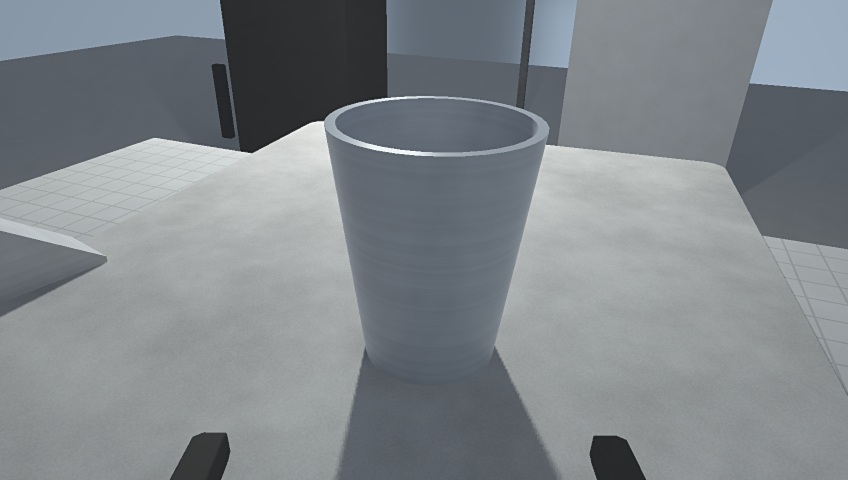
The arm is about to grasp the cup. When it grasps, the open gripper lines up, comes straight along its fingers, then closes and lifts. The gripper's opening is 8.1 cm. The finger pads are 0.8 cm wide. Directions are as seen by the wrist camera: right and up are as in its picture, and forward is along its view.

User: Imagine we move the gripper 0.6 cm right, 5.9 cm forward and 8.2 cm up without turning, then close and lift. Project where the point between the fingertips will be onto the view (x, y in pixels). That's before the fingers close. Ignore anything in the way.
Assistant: (433, 131)

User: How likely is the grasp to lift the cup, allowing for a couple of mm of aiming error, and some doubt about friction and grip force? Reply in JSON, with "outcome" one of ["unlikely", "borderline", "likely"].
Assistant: {"outcome": "likely"}
